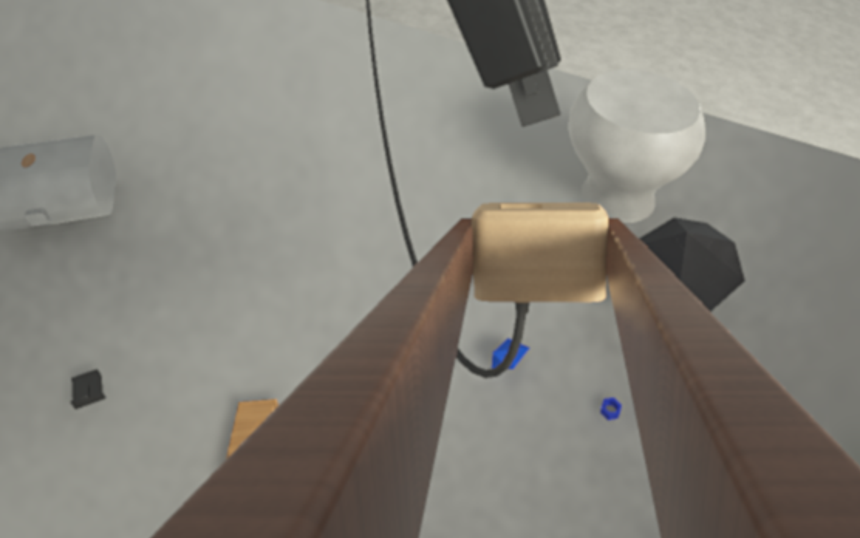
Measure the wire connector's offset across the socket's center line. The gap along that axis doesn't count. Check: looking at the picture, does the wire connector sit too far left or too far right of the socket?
Too far right

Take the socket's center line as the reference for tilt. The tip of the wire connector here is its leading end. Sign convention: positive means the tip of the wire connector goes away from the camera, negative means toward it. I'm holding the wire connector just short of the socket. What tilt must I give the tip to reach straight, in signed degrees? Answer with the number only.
4

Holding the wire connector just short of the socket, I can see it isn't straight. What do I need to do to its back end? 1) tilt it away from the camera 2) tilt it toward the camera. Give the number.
2

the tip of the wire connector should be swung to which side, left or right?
left
